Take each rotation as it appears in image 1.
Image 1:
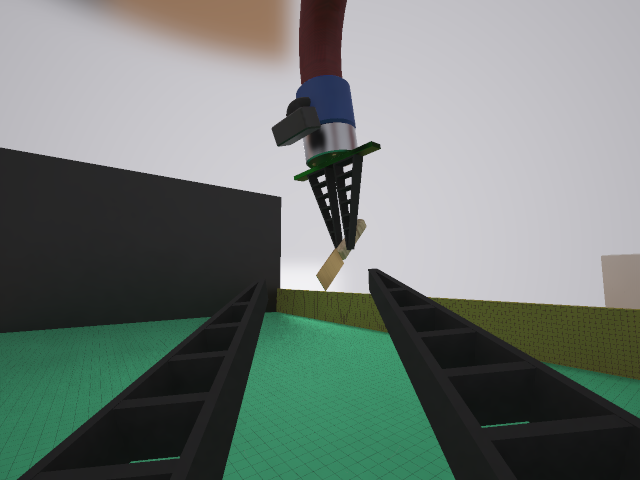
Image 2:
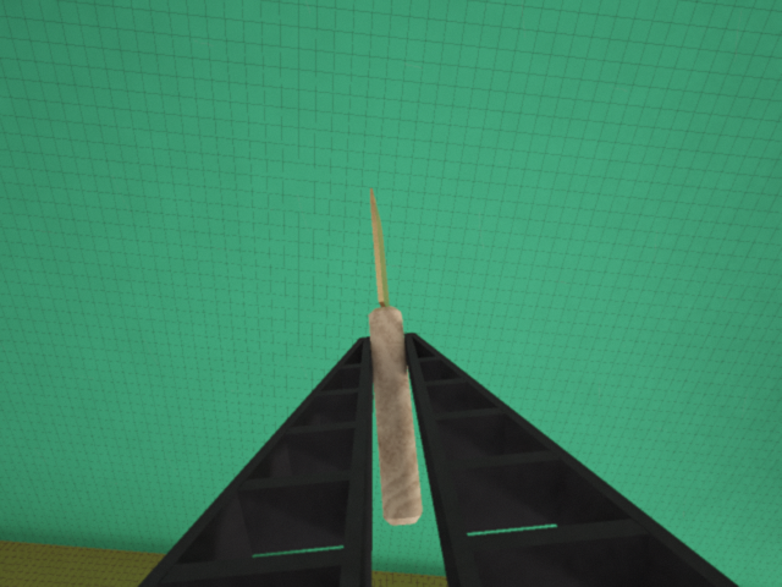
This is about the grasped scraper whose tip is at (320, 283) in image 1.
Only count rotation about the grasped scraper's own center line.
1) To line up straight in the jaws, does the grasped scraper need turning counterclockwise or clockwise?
Counterclockwise

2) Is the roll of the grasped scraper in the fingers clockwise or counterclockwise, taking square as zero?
Clockwise
